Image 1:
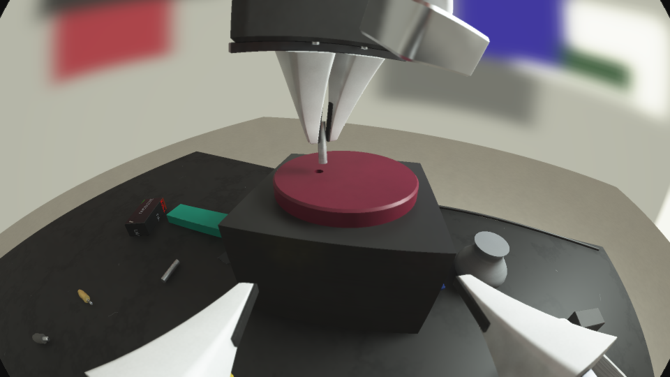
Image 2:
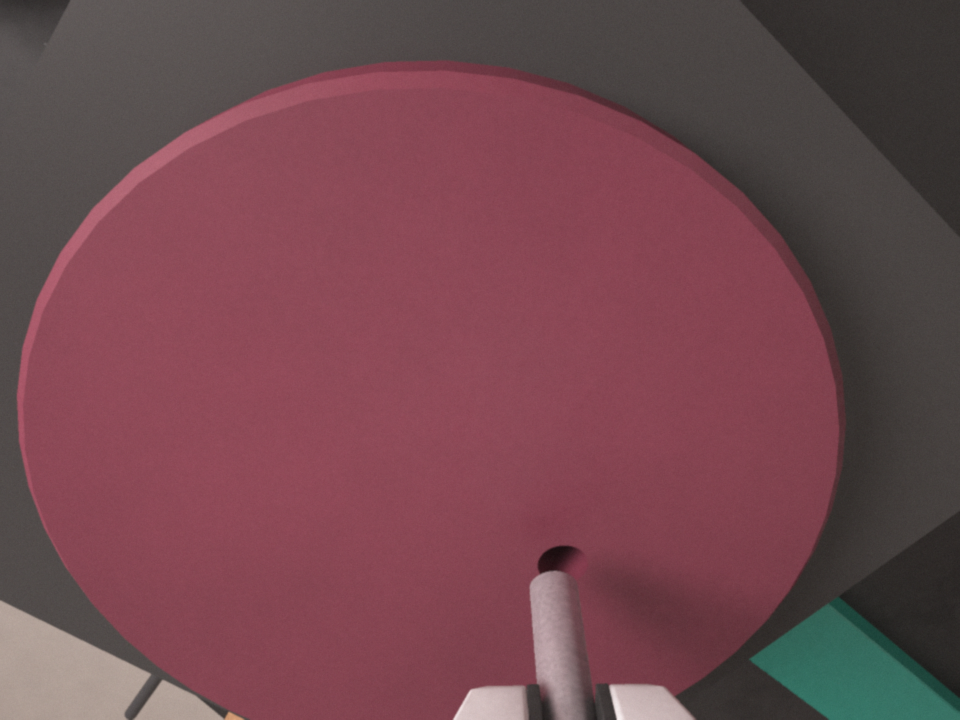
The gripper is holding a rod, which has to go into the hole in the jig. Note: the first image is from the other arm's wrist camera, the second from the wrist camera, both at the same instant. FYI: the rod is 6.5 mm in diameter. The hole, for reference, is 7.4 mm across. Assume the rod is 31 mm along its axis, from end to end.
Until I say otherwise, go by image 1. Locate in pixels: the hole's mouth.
(318, 171)
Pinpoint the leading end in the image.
(322, 162)
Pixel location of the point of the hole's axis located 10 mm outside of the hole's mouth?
(318, 159)
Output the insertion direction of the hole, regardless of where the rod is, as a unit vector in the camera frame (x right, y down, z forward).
[-0.01, 0.89, 0.45]
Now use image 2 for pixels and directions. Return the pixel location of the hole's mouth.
(562, 564)
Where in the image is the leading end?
(553, 587)
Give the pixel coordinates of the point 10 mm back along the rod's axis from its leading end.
(560, 652)
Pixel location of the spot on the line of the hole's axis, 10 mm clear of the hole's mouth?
(570, 617)
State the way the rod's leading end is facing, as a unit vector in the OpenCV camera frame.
[-0.01, -0.54, 0.84]
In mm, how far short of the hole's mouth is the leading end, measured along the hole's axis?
8 mm
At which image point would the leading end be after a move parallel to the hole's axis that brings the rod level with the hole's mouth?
(548, 548)
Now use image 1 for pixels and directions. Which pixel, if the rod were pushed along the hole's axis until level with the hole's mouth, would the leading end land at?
(323, 172)
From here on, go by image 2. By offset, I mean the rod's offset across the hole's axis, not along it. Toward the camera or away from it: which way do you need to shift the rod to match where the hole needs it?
Away
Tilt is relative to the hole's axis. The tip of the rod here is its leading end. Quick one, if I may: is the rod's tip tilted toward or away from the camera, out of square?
Toward
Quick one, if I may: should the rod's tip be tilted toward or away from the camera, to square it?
Away
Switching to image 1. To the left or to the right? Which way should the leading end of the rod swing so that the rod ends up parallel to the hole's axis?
left
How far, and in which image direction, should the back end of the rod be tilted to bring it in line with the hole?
2° to the right
